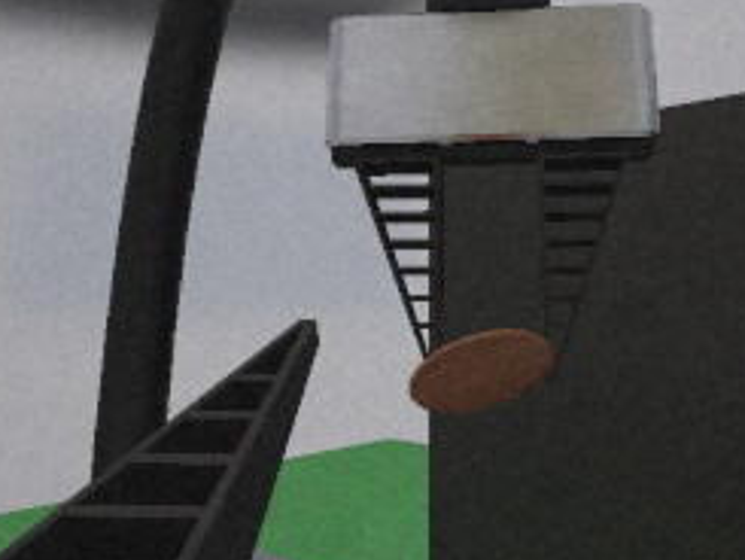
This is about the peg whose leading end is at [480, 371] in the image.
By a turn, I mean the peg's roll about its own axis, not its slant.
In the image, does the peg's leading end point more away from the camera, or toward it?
Toward
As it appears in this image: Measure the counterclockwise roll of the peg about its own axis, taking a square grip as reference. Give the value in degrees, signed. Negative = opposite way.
17
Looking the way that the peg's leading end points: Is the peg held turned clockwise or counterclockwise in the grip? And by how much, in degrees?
Clockwise, 17 deg
